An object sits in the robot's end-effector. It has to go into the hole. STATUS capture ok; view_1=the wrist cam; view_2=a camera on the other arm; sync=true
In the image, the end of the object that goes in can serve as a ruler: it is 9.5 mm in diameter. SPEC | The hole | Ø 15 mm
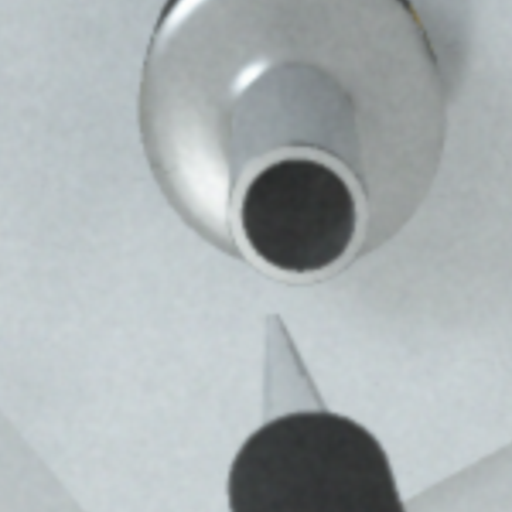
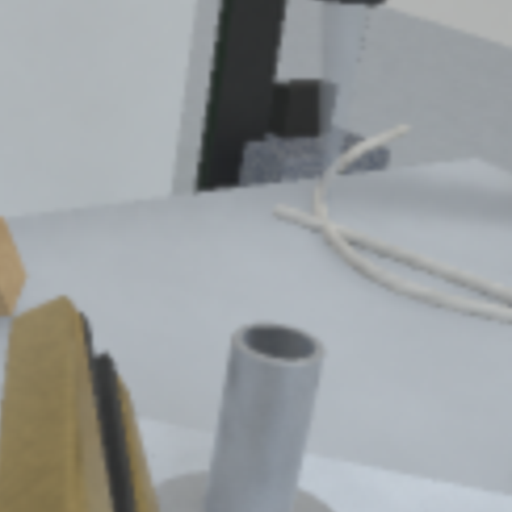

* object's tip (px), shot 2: (325, 205)
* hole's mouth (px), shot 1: (298, 216)
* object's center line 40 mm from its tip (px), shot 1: (310, 484)
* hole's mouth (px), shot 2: (278, 342)

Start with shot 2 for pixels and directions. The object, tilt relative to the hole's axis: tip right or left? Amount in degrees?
right, 4 degrees

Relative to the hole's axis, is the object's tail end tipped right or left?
left
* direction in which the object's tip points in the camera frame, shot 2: [-0.06, 0.94, 0.33]
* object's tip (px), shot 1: (273, 321)

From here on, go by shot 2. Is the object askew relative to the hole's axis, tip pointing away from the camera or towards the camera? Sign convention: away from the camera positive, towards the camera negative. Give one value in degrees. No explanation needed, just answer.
-3

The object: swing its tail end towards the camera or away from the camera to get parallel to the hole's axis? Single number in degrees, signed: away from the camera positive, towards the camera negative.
-3
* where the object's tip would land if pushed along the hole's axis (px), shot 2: (299, 346)

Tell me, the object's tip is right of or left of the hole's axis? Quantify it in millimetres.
right, 4 mm

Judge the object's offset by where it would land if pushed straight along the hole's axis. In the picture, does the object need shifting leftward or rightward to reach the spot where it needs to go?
It needs shifting leftward.
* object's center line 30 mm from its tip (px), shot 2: (341, 49)
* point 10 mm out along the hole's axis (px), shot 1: (300, 242)
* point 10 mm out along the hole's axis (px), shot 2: (287, 296)
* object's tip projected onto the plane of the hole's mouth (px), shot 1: (272, 234)
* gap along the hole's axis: 30 mm

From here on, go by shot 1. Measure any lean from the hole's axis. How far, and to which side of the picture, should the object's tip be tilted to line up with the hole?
5° to the right

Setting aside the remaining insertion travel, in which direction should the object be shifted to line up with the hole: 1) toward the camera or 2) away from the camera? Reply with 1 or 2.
1

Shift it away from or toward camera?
Toward
